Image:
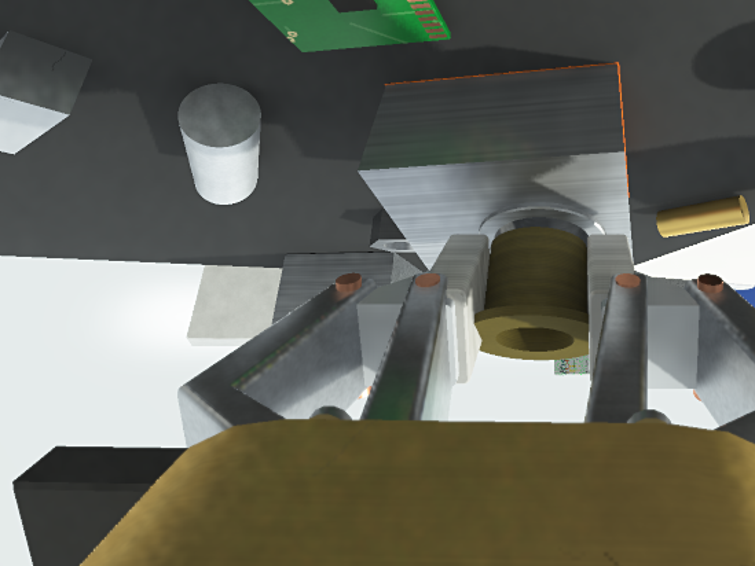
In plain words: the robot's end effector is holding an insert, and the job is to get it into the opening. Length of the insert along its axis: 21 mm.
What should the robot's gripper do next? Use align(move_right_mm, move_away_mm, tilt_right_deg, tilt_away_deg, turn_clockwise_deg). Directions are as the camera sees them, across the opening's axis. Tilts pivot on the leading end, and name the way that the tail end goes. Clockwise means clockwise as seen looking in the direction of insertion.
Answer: align(0.7, 4.6, 0, -2, 0)
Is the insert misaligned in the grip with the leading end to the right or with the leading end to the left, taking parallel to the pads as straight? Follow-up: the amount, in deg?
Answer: 0°
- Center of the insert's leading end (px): (539, 249)
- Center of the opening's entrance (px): (542, 242)
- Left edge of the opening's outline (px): (494, 240)
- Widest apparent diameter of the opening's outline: 96 px
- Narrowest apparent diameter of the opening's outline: 47 px
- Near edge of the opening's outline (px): (543, 217)
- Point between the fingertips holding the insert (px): (538, 272)
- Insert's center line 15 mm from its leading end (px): (536, 312)
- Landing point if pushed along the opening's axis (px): (539, 233)
